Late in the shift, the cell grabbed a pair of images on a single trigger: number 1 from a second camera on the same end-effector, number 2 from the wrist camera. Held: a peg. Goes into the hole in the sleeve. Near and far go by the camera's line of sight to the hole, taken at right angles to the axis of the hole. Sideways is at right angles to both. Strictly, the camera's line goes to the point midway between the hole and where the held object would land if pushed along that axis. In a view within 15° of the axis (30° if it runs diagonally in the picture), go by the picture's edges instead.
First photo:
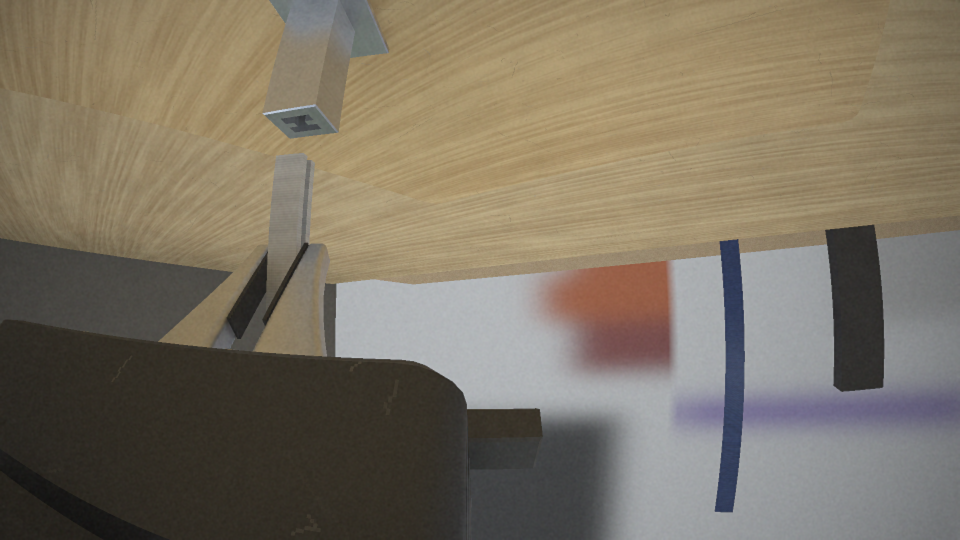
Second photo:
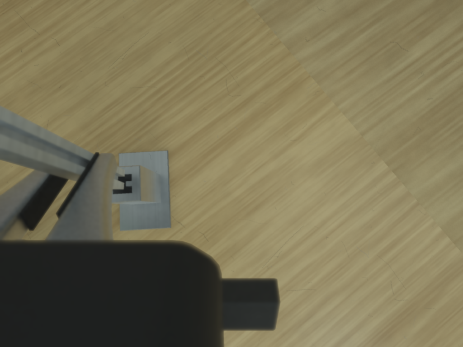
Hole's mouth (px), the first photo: (301,123)
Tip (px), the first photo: (295,159)
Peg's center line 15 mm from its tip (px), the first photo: (291,212)
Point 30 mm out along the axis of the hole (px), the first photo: (287,226)
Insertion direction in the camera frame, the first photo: [0.00, -0.99, 0.14]
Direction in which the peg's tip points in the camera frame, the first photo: [-0.01, -1.00, 0.09]
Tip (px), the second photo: (114,179)
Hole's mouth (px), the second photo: (122,184)
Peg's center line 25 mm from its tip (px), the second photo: (86,168)
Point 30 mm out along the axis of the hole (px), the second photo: (92,177)
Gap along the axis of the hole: 10.5 mm
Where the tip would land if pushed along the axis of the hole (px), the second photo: (123,181)
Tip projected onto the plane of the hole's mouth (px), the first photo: (301,125)
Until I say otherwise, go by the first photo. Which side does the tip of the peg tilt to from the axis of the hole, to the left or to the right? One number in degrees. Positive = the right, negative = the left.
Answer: -1.8
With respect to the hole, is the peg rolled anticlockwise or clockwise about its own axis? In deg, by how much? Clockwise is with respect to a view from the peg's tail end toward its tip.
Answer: 3.4° clockwise
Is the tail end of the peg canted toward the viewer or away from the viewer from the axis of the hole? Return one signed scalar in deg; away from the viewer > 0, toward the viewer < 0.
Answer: 2.8
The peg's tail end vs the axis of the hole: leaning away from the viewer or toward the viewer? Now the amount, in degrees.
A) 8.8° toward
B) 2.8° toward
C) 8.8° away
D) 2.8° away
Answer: D
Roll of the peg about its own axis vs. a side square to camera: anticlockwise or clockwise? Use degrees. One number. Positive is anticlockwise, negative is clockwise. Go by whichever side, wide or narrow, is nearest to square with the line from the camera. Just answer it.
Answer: 26.6
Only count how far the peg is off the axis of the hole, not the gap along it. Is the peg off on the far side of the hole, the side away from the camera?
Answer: Yes
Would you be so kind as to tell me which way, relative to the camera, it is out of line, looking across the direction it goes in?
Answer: Away from the camera
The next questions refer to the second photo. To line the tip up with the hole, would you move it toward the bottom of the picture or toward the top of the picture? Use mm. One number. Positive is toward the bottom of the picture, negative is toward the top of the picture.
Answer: 1.1
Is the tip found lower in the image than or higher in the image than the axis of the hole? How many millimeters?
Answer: 1.1 mm higher
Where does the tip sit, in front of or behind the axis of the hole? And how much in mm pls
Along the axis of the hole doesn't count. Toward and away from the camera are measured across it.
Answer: 0.2 mm in front
